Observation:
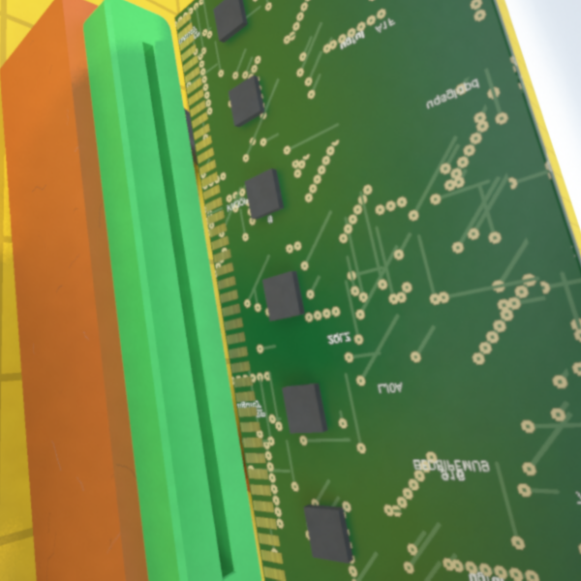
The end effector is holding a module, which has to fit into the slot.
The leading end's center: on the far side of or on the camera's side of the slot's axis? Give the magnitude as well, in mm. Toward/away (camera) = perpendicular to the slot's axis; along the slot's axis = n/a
0.2 mm to the far side
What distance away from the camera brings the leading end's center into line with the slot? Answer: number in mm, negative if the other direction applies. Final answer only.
-0.2
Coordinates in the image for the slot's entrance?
[183, 276]
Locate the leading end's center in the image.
[216, 264]
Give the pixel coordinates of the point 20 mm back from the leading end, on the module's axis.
[323, 226]
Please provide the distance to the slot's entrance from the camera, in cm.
8.3 cm
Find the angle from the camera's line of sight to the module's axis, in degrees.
45.0
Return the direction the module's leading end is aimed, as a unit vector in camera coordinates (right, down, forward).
[-0.70, 0.28, 0.66]
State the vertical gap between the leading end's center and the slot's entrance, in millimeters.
7.7
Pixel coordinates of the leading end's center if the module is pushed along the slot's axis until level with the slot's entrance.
[184, 276]
